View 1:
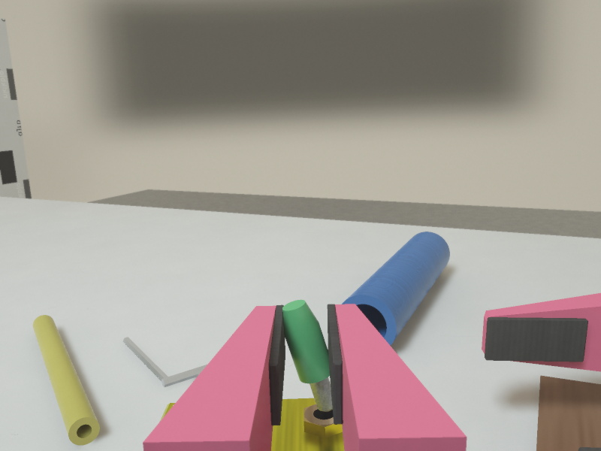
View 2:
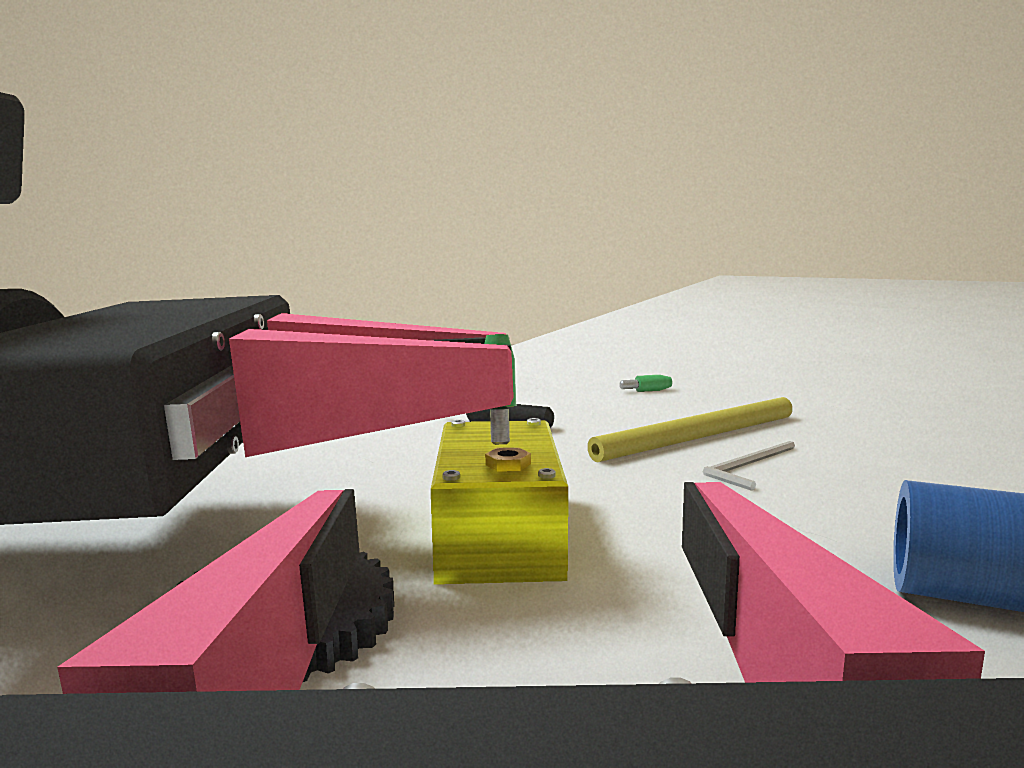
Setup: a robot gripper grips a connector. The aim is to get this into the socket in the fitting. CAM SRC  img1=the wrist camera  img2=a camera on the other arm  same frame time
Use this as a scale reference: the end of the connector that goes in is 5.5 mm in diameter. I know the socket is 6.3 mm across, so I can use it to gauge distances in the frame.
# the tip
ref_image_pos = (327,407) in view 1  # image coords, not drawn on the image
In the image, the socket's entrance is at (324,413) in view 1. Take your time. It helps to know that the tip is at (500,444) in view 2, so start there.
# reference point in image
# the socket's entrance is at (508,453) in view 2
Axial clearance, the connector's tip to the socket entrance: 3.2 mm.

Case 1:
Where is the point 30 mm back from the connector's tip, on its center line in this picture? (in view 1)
(295,311)
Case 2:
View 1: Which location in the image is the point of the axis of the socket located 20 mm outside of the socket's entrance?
(321,348)
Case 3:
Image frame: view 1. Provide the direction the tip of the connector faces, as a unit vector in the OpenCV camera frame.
[0.30, 0.93, 0.22]
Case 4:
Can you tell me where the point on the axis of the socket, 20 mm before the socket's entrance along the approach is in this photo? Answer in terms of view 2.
(507,387)
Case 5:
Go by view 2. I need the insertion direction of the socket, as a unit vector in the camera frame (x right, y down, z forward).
[0.01, 0.98, 0.22]
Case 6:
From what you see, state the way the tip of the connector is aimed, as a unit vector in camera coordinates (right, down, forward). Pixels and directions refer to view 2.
[0.03, 1.00, -0.04]
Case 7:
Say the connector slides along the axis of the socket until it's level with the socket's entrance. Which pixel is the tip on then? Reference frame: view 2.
(500,454)
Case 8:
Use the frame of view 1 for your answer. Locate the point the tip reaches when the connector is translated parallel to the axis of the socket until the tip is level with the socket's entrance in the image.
(328,417)
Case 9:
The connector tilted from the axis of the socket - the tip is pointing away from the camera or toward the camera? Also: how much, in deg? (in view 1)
Away, 1.1 deg
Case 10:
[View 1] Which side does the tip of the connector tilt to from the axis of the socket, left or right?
Right
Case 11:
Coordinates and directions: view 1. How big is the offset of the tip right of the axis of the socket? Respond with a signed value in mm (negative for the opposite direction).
1.1
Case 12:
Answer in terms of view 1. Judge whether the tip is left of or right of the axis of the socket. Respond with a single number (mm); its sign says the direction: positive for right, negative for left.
1.1
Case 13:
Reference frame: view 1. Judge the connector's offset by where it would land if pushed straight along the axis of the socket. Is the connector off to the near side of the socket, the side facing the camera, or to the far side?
near
